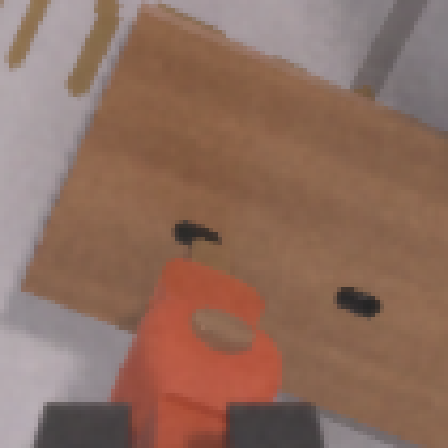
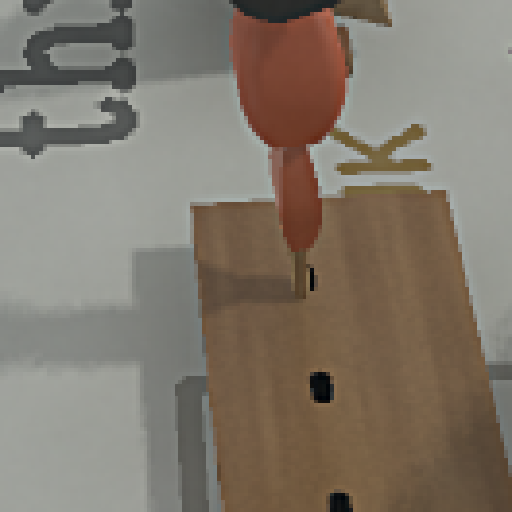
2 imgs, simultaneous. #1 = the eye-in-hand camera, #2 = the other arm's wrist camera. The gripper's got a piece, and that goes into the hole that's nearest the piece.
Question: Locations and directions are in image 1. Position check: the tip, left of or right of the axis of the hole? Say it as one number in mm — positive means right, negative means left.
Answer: 1.1
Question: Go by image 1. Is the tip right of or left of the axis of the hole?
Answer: Right
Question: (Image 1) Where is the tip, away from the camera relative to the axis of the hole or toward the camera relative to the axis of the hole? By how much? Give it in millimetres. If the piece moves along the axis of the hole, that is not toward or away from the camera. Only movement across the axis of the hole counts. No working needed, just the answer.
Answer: Away, 1.2 mm
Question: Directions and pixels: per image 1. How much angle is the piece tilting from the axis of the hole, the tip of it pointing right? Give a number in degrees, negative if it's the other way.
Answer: 5
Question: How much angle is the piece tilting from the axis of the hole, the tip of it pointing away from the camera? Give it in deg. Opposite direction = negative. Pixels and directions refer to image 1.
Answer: -1
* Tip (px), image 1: x=211, y=250
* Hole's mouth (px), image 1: x=196, y=237
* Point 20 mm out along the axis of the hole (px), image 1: x=204, y=334
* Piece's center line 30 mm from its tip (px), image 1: x=190, y=420
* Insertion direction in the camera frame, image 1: [-0.02, -0.38, 0.93]
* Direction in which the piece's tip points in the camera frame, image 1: [0.07, -0.39, 0.92]
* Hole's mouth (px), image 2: x=304, y=277
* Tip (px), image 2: x=301, y=287
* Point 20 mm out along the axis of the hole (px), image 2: x=306, y=113
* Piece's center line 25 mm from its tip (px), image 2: x=288, y=66
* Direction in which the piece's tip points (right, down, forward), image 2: [0.01, 0.70, 0.71]
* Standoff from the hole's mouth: 0.3 mm
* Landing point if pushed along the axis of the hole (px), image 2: x=301, y=289
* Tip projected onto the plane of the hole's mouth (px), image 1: x=211, y=249
